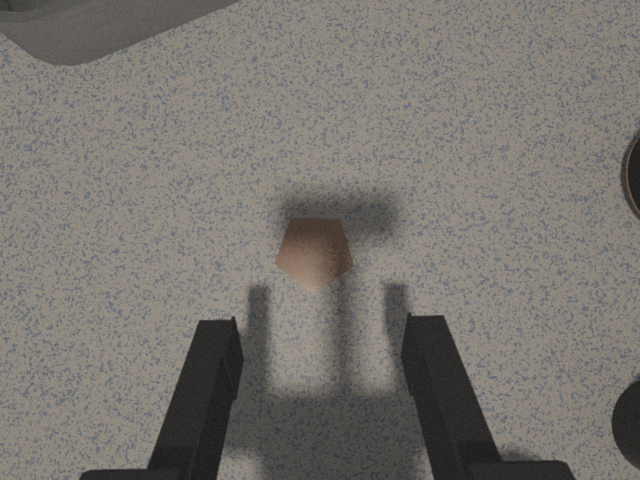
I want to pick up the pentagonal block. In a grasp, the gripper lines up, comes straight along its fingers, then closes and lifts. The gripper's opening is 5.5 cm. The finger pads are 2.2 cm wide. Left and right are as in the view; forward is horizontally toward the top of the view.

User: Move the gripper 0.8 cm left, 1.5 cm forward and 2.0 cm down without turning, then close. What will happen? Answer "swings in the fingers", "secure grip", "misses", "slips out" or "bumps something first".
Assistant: misses
